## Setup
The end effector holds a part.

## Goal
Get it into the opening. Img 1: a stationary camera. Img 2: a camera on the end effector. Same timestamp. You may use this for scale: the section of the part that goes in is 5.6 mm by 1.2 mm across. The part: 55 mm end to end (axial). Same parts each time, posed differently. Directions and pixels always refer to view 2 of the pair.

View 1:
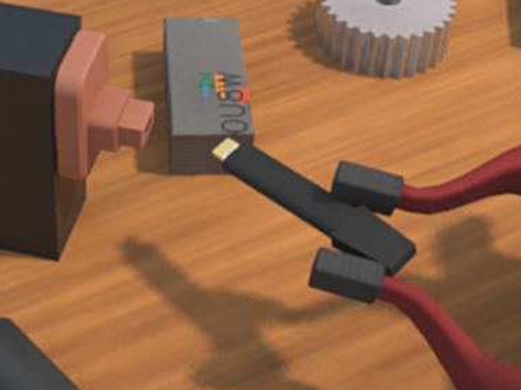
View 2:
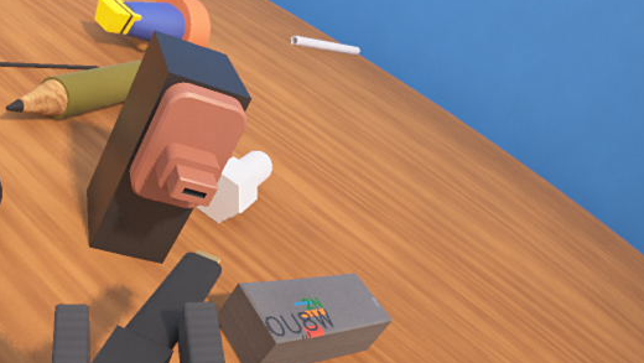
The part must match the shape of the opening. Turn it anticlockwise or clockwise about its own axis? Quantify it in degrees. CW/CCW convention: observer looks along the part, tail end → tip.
Clockwise, 10 degrees
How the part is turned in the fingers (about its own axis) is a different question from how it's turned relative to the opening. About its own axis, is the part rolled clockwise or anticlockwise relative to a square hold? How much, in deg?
Clockwise, 14 degrees
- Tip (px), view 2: (208, 256)
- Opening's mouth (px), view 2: (194, 193)
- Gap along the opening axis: 17.3 mm

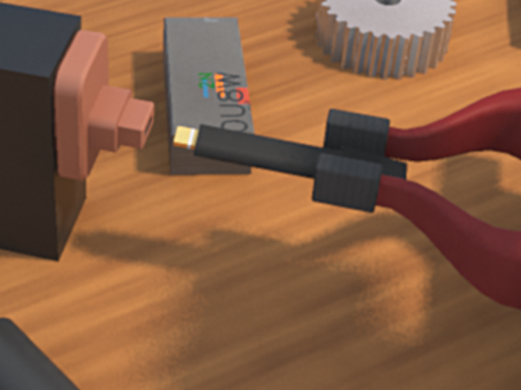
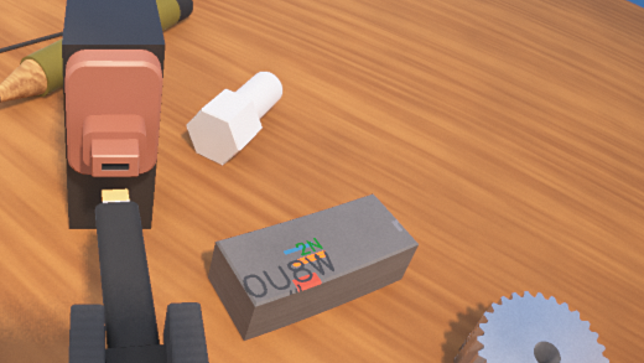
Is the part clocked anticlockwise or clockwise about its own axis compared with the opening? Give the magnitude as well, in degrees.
0 degrees
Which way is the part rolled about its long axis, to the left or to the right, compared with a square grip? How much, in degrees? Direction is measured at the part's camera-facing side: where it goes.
0 degrees
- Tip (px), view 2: (114, 191)
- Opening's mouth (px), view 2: (115, 166)
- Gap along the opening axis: 6.9 mm
